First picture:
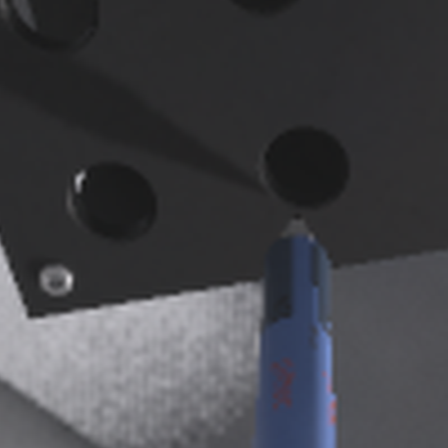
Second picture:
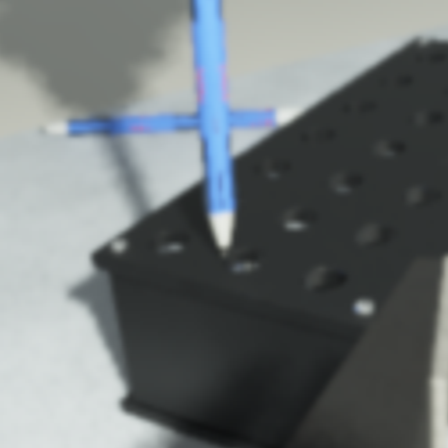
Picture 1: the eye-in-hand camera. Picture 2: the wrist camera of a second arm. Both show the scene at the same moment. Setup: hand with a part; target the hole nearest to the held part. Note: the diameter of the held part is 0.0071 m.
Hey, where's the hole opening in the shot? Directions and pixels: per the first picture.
(304, 169)
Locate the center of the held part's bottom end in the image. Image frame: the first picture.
(296, 216)
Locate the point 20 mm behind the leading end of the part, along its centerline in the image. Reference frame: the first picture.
(295, 293)
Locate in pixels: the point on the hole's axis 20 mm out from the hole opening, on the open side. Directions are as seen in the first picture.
(298, 247)
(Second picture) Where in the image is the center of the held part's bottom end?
(224, 256)
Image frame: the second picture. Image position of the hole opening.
(242, 258)
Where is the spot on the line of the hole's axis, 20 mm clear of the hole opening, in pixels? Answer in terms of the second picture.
(233, 183)
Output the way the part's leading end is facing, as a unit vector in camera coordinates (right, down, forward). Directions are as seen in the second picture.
[0.00, 0.91, 0.42]
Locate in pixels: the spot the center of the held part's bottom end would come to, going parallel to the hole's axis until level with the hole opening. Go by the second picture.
(226, 265)
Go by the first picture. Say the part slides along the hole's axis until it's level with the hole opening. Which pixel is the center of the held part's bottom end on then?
(297, 206)
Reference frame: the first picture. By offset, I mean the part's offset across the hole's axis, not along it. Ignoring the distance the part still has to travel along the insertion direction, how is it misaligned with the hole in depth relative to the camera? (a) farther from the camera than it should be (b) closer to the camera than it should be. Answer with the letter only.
a
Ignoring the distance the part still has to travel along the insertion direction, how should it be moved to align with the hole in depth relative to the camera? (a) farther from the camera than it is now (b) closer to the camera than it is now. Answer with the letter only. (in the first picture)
b
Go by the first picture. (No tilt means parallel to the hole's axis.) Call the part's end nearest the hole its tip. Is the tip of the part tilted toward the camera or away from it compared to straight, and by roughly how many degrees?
Away from the camera, 2°
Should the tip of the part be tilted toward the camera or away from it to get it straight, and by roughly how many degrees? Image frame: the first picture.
Toward the camera, 2°
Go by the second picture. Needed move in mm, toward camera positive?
-2.4 mm
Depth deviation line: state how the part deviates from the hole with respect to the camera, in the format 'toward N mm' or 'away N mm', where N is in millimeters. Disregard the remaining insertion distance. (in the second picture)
toward 2.4 mm
